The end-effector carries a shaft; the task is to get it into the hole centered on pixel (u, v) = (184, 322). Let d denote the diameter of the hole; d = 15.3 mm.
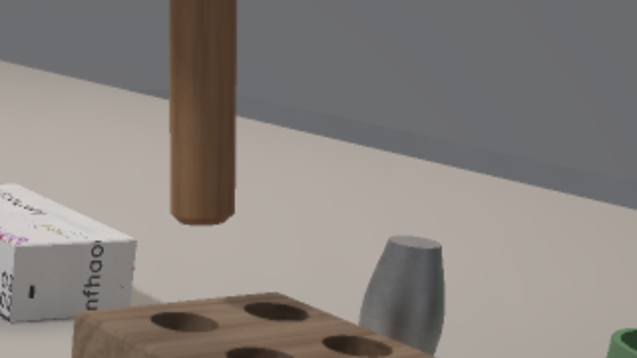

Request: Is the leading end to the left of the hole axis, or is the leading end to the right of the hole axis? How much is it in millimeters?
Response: 1.3 mm right

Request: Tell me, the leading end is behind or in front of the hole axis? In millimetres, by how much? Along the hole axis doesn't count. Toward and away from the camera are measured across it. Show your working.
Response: Leading end at (202, 221), hole at (184, 322)
Gap along the axis ≈ 19.2 mm
Pushed straight in, it lands at (192, 302)
Its miss has a component of 20.7 px away from the viewer
Scale that way ≈ 1.19 px/mm
Offset = 20.7 / 1.19 = 17.4 mm
So: 17.4 mm behind

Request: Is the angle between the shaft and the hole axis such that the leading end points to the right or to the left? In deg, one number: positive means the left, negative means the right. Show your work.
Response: Leading end at (202, 221)
30 mm back along its center line: (202, 86)
If it were straight, that would be at (218, 87)
The difference has a component of 16.0 px to the left
At about 4.54 px/mm, that's 16.0 / 4.54 = 3.5 mm
Its tail end leans asin(3.5 / 30) = 7° that way, so its leading end points to the right
So: -7

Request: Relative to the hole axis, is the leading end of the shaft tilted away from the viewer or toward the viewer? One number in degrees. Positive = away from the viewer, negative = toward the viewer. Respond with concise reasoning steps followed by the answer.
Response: If it were straight, the shaft would be seen about 78° from end-on
It's seen about 79° from end-on
Its tail end leans 79 - 78 = 1° away from the viewer, so its leading end points toward the viewer
So: -1
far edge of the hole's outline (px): (185, 312)
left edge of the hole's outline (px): (150, 318)
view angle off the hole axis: 74°
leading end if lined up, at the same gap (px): (194, 237)
